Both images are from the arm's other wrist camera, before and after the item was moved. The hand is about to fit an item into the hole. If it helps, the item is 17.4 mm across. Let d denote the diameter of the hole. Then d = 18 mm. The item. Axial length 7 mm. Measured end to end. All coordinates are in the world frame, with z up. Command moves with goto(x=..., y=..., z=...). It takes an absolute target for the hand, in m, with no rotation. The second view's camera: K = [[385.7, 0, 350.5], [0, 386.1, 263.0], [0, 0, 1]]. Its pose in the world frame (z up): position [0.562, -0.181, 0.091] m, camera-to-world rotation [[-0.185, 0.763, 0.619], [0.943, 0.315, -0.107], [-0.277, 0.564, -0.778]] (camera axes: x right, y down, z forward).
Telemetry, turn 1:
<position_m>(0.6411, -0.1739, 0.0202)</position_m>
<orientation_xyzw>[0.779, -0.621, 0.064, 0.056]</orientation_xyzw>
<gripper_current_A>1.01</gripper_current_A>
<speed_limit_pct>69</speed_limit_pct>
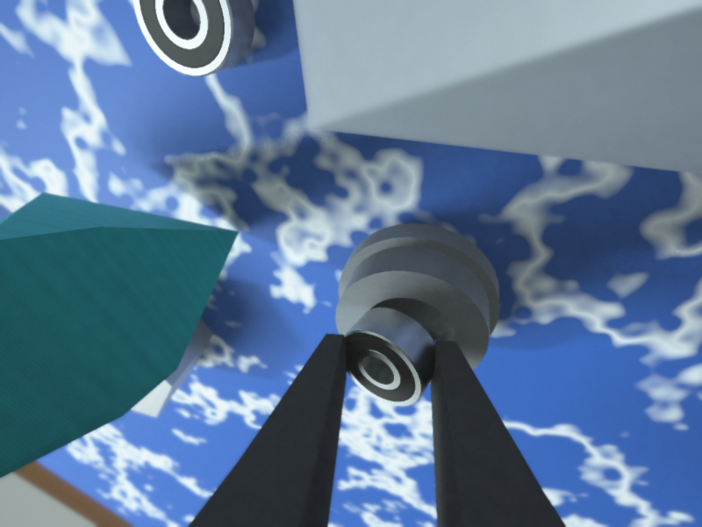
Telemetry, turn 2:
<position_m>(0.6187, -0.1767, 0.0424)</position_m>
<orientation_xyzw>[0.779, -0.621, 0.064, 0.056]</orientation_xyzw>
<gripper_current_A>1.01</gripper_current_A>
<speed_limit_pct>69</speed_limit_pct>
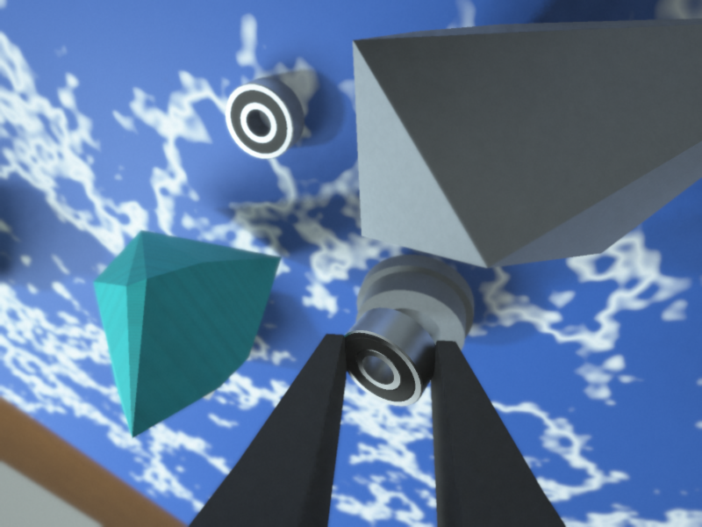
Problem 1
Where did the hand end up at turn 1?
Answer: (0.6411, -0.1739, 0.0202)
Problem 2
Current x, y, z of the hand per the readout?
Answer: (0.6187, -0.1767, 0.0424)
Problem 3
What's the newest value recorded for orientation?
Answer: [0.779, -0.621, 0.064, 0.056]
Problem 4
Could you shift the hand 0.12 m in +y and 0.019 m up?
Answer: goto(x=0.6187, y=-0.0567, z=0.0614)
